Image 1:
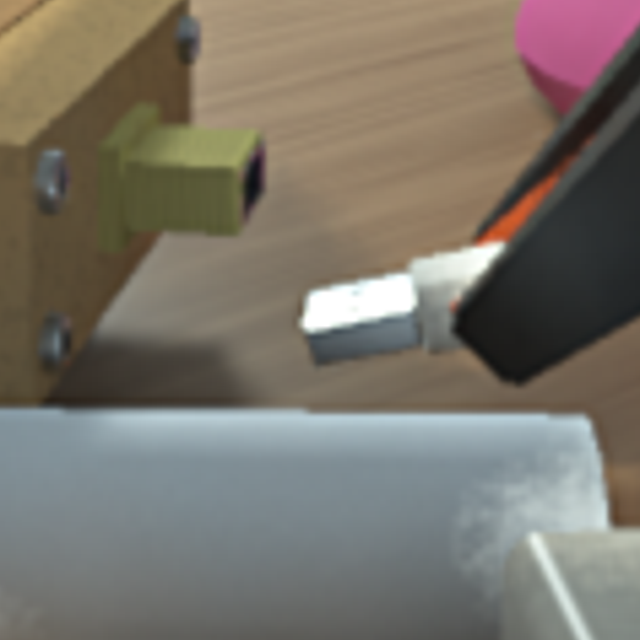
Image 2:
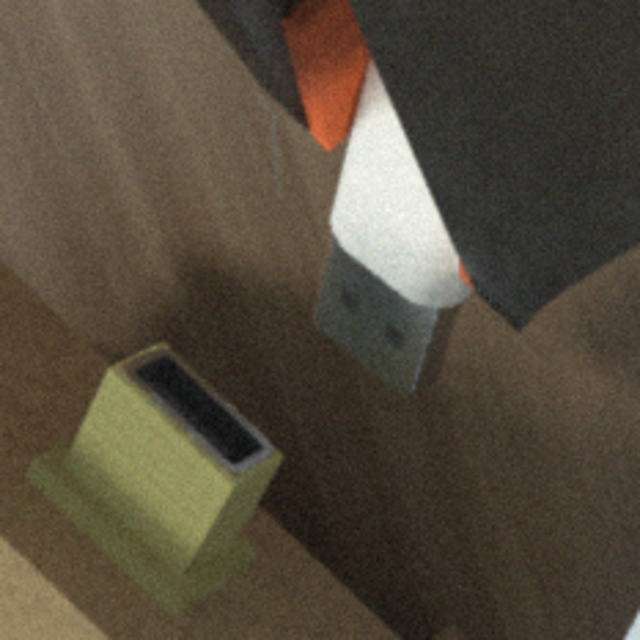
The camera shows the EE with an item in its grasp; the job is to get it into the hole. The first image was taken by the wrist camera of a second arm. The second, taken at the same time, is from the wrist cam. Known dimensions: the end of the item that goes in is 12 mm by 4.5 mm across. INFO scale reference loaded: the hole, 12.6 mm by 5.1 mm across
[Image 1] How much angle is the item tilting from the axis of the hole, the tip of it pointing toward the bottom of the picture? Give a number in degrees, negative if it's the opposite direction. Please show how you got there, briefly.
Tip at (311, 330)
10 mm back along its center line: (400, 312)
If it were straight, that would be at (402, 337)
The difference has a component of 25.2 px toward the top of the picture
At about 9.37 px/mm, that's 25.2 / 9.37 = 2.7 mm
Its rear end leans asin(2.7 / 10) = 16° that way, so its tip points toward the bottom of the picture
So: 16
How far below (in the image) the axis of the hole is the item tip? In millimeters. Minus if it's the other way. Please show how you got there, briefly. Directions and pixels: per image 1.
Tip at (311, 330), hole at (252, 182)
Gap along the axis ≈ 7.6 mm
Pushed straight in, it lands at (243, 324)
Its miss has a component of 142.1 px toward the bottom of the picture
Scale that way ≈ 9.04 px/mm
Offset = 142.1 / 9.04 = 15.7 mm
So: 15.7
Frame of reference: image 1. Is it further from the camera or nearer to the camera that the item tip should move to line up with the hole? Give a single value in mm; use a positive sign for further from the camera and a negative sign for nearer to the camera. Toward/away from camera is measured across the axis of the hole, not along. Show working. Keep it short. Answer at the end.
Image 1: tip at (311, 330), hole at (252, 182)
Image 2: tip at (374, 352), hole at (199, 409)
Let g be the gap along the axis, d the offset away from image 1's camera, and s the offset downward in image 1
s ≈ 15.7 mm
In image 1 it looks 7.1 mm out along the axis: 0.98 g + 0.18 d - 0.01 s = 7.1
In image 2 it looks 11.5 mm across the axis (right is positive): -0.75 d + 0.66 s = 11.5
Solving: g = 7.7 mm, d = -1.5 mm
So: 1.5
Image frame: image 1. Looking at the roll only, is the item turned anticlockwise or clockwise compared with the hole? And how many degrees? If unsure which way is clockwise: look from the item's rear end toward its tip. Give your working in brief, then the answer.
Across its tip, its midline runs from (306, 310) to (316, 349)
Matched to the hole, that would run from (306, 310) to (316, 349)
So it's rolled about 0°
So: 0°
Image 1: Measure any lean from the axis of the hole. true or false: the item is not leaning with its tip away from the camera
true
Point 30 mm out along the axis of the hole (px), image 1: (522, 199)
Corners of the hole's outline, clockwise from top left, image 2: (131, 370), (166, 353), (266, 448), (233, 467)
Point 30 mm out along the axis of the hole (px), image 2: (340, 142)
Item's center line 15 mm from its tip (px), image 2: (410, 228)
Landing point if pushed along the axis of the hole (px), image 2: (339, 409)
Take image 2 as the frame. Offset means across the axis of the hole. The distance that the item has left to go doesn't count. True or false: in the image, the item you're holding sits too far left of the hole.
False
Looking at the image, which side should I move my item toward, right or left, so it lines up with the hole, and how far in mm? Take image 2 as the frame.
Left, 11.0 mm
